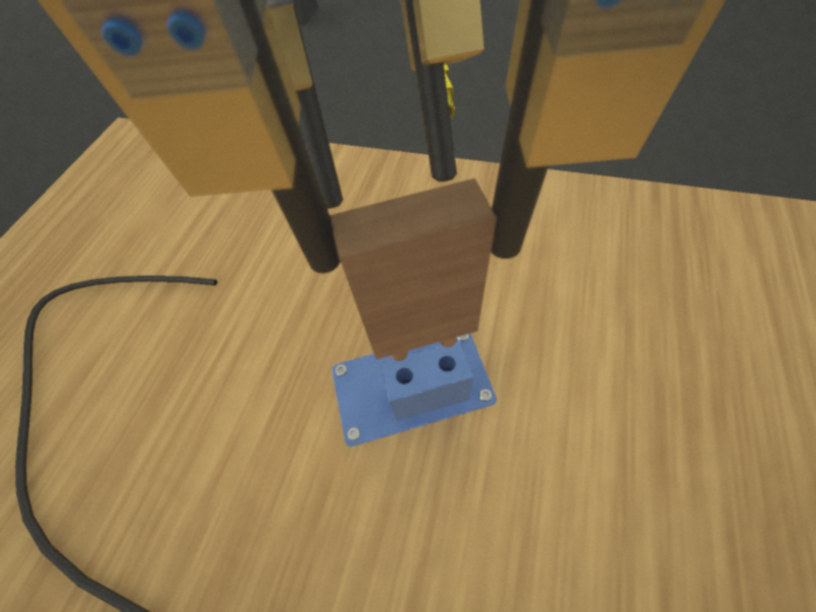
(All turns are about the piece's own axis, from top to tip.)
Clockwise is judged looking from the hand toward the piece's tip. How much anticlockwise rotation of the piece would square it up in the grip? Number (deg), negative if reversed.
-12
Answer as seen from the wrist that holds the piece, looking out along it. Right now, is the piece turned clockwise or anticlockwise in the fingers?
anticlockwise
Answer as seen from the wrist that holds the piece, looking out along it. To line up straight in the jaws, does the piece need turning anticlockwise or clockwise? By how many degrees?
clockwise, 12 degrees
